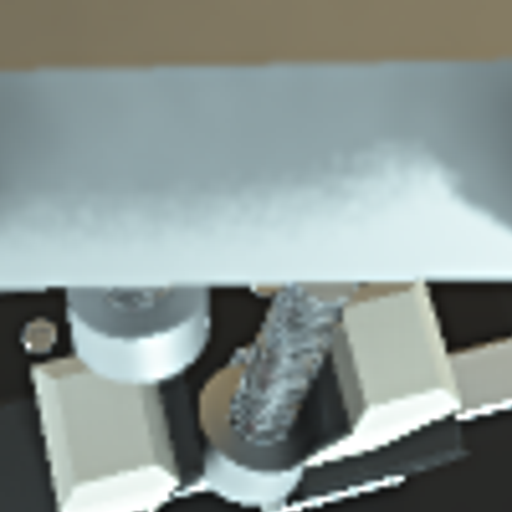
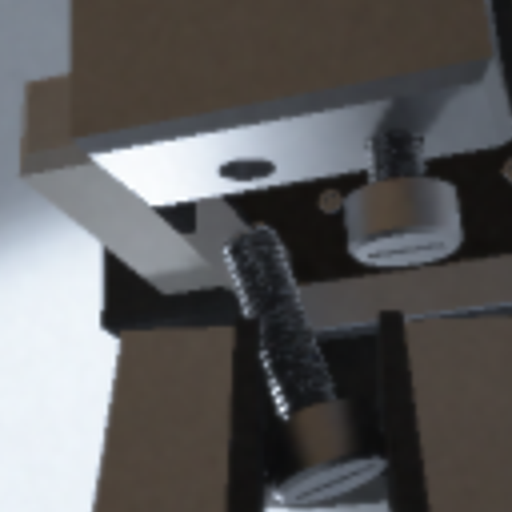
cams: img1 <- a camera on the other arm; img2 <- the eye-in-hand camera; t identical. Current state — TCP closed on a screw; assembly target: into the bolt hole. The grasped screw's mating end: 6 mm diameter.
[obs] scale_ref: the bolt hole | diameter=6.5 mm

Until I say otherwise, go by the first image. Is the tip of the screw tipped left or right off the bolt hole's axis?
right

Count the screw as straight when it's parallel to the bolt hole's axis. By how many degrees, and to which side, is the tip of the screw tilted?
17° to the right

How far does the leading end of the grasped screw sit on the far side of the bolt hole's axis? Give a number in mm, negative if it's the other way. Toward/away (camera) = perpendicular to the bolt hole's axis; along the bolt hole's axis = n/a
3.5

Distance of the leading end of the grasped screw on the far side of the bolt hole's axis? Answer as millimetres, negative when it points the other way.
3.5
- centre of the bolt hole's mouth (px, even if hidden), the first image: (337, 225)
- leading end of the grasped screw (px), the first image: (323, 275)
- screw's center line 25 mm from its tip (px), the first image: (244, 448)
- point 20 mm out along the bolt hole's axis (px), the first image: (334, 395)
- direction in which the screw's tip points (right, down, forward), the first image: [0.26, -0.79, -0.55]
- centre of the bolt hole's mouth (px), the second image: (246, 169)
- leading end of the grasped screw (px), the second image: (248, 240)
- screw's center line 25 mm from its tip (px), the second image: (332, 474)
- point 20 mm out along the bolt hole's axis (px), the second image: (258, 353)
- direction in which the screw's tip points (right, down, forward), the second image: [-0.31, -0.82, 0.49]
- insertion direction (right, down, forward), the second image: [-0.06, -0.92, 0.38]
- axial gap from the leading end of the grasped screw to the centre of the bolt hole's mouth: 9.2 mm
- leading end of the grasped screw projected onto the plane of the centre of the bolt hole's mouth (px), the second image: (243, 156)
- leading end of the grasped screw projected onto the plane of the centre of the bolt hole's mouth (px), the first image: (324, 194)
